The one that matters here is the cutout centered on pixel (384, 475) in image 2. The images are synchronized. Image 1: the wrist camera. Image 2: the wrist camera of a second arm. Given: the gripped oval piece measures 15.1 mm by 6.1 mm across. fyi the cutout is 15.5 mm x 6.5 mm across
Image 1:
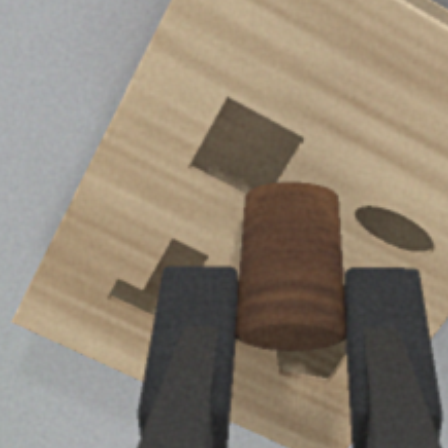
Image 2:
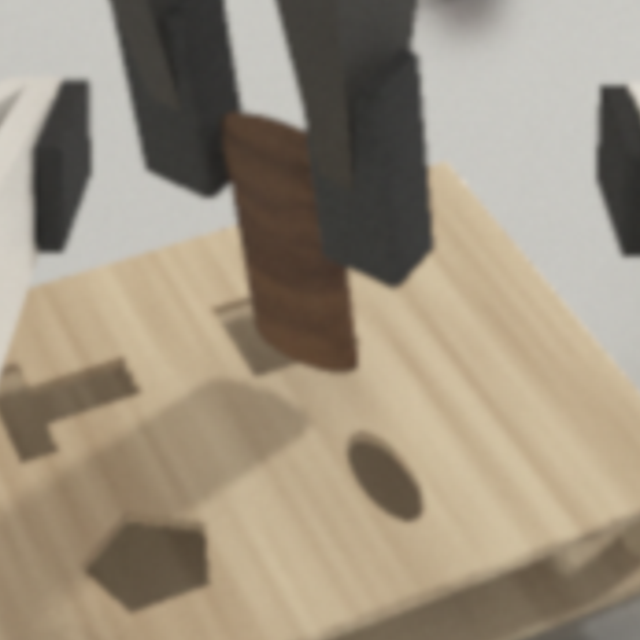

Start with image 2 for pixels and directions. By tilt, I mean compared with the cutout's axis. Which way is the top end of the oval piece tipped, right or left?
It's tipped left.
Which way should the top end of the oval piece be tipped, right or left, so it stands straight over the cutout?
It should be tipped right.
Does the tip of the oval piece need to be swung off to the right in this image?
No.
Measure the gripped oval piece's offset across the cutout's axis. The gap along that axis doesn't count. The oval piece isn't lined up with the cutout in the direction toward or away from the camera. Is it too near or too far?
Too far
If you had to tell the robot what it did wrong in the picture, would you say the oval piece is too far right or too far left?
I'd say it's too far left.
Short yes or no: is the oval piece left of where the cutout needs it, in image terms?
Yes
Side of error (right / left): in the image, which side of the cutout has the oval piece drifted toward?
Left
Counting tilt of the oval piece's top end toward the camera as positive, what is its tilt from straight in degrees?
7°
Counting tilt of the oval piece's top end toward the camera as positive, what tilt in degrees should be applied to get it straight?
-7°
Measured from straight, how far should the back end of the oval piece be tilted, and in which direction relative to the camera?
7°, away from the camera
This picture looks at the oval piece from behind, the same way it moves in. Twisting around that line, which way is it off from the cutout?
Counterclockwise.
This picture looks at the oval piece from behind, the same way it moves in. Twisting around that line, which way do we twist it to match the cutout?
Clockwise.
